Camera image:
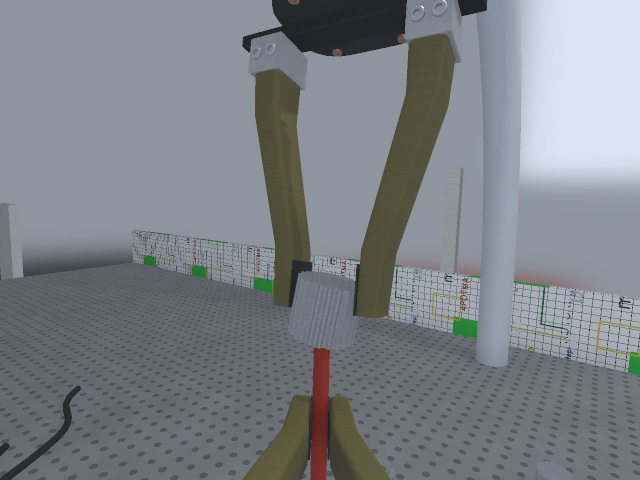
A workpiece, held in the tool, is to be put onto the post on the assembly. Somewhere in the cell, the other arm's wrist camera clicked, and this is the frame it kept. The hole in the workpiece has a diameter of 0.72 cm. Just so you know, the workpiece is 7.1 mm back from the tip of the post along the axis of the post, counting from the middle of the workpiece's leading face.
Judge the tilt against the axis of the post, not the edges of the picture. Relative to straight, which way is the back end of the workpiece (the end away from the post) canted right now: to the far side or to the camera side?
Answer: Camera side
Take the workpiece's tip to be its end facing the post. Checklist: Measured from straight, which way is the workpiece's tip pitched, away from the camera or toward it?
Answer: The tip is pitched 7° away from the camera.
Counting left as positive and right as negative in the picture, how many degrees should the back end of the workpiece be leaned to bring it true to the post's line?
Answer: 10°
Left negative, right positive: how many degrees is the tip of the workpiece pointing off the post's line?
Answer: -10°
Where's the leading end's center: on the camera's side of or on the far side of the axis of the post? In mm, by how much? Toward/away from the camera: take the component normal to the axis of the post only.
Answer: camera's side, 4 mm
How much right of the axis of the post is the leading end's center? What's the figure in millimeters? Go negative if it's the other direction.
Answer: -1
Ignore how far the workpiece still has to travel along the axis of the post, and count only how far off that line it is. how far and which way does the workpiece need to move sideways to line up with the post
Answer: 1 mm right
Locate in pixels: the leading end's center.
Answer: [320, 335]
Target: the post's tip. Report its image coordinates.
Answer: [321, 349]
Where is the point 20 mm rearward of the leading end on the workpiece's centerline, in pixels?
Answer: [330, 289]
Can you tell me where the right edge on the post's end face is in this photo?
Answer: [329, 349]
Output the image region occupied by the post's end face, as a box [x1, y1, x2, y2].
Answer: [313, 346, 329, 351]
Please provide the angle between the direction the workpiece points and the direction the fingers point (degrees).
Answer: 14°
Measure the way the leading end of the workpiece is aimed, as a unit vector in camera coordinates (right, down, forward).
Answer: [-0.20, 0.97, 0.13]
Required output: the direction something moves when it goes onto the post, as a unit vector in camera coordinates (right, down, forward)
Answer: [-0.03, 1.00, 0.01]
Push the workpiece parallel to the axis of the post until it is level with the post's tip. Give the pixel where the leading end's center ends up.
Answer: [320, 351]
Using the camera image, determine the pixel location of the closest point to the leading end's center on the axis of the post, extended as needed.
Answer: [322, 332]
